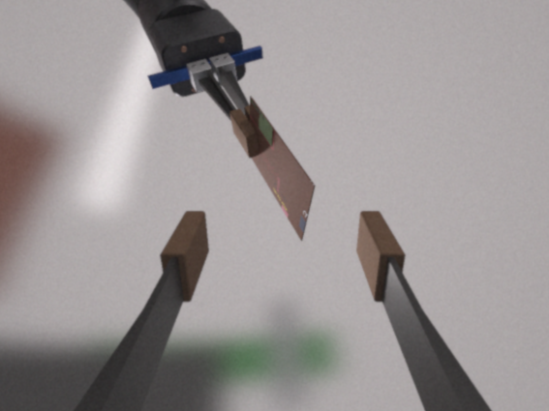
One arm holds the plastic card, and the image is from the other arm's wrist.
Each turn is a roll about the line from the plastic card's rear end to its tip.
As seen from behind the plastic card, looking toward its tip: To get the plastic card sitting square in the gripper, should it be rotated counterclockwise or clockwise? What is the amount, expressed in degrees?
Clockwise, 6°
